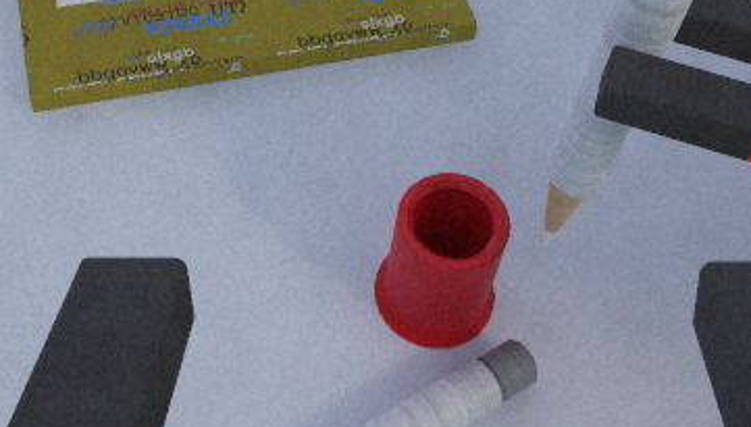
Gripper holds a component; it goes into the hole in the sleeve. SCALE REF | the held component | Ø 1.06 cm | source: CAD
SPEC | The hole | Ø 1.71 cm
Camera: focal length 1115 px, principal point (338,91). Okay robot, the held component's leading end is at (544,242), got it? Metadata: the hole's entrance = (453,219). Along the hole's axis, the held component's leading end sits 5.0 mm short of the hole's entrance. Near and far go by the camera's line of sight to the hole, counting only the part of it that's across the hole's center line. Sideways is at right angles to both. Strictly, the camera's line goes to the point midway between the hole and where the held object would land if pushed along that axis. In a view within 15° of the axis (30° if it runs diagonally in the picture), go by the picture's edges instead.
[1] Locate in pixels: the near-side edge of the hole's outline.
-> (441,252)
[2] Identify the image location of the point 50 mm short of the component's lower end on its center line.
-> (614,85)
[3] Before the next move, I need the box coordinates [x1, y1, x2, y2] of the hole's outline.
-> [413, 185, 494, 255]
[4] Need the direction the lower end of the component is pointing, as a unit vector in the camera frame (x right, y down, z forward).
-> [-0.09, 0.63, 0.77]
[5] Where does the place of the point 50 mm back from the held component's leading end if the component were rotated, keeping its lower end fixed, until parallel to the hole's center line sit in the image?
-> (605,90)
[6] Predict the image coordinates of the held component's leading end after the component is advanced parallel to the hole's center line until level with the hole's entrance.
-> (539,254)
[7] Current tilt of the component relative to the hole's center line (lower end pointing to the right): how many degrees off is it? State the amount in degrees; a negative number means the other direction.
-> -1
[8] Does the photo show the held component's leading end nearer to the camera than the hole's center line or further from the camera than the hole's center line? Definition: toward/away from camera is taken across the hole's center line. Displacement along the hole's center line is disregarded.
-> nearer
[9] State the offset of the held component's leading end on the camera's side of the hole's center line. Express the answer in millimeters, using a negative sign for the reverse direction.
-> 1.3
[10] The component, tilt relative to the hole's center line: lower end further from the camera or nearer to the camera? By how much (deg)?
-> nearer, 2°
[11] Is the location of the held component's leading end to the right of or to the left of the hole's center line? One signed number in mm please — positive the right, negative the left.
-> 18.7
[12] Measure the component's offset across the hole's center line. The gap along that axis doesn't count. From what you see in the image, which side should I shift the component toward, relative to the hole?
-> The left
